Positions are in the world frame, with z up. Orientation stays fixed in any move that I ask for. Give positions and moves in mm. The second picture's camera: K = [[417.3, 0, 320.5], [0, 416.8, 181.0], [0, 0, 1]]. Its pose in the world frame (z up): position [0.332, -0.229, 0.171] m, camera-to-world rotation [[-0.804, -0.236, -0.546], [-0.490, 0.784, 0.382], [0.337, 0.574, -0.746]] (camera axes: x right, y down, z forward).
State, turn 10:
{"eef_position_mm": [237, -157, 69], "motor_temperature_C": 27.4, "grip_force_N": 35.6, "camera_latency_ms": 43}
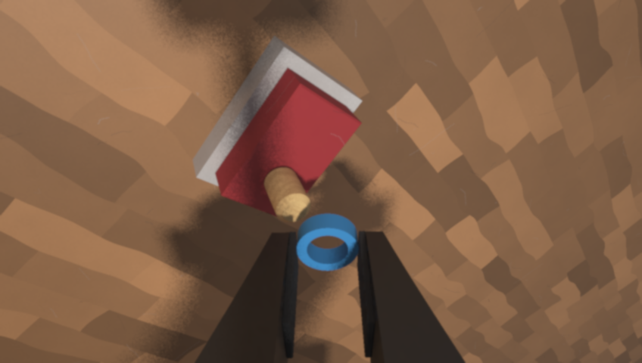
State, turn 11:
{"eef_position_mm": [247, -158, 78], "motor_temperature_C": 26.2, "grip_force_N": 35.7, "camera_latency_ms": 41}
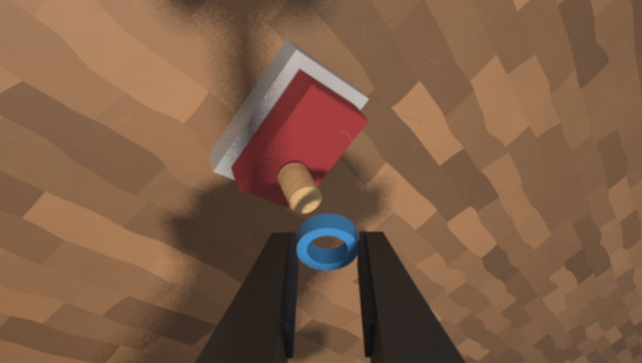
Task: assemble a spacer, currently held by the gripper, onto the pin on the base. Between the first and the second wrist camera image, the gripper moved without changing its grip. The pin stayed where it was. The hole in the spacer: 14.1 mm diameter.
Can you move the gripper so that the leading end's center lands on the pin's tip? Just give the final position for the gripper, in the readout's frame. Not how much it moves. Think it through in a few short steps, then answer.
Now at [247, -158, 78]
Move by [0, 2, -20]
x: 247 + 0 = 247
y: -158 + 2 = -156
z: 78 - 20 = 58
Answer: [247, -156, 58]
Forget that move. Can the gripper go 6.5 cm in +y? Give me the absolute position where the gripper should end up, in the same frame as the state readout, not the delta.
[247, -93, 78]
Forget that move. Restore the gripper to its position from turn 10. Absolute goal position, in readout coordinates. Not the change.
[237, -157, 69]
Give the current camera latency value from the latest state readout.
41 ms
